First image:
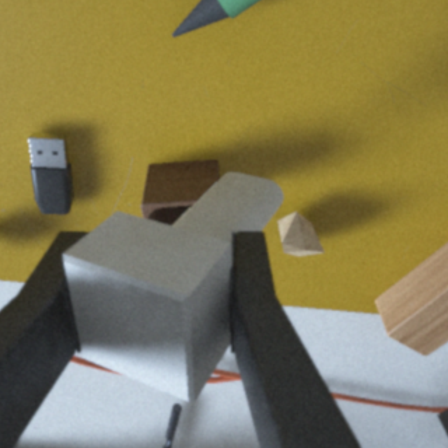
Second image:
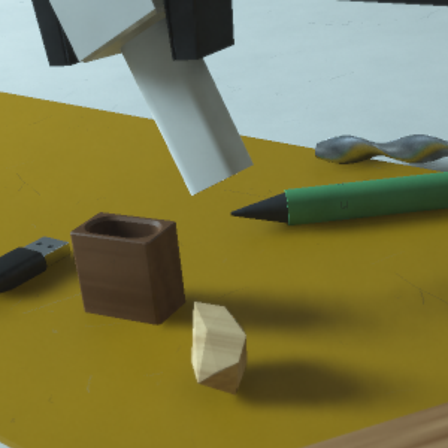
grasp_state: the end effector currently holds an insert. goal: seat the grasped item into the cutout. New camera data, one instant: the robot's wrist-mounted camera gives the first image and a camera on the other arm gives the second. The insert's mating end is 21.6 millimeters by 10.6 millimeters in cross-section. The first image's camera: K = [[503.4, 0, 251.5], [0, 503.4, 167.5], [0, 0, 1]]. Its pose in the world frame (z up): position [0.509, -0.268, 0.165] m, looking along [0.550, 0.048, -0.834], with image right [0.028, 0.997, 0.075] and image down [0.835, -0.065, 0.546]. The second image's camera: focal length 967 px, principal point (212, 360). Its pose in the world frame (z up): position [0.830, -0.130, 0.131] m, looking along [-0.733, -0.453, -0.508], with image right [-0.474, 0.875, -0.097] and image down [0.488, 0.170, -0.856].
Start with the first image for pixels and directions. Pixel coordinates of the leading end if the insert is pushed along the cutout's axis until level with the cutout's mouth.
(249, 173)
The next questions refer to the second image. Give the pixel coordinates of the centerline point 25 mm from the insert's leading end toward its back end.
(183, 99)
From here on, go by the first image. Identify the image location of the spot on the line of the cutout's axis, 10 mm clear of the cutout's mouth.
(181, 239)
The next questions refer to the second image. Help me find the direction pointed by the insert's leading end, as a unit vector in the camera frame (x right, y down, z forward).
[0.44, 0.88, 0.16]
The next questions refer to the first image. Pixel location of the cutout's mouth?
(182, 220)
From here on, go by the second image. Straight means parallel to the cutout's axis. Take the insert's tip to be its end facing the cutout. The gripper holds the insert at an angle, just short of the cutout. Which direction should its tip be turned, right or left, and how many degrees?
Left, 19 degrees
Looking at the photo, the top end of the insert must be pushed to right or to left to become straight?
right
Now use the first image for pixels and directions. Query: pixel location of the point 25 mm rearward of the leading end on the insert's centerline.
(215, 231)
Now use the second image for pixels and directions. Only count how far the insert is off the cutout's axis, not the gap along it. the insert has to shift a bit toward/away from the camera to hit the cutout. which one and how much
toward, 1.7 mm
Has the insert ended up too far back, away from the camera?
Yes
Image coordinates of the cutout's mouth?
(122, 226)
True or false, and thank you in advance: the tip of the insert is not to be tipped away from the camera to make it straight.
False
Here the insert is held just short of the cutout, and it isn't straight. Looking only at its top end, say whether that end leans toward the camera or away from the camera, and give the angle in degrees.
Away from the camera, 21°
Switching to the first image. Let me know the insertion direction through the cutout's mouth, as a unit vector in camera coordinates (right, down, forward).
[-0.08, -0.55, 0.83]
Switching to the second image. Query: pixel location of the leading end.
(222, 180)
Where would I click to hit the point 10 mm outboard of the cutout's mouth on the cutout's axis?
(117, 193)
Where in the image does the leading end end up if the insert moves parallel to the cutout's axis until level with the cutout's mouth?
(225, 211)
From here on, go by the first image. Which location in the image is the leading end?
(251, 190)
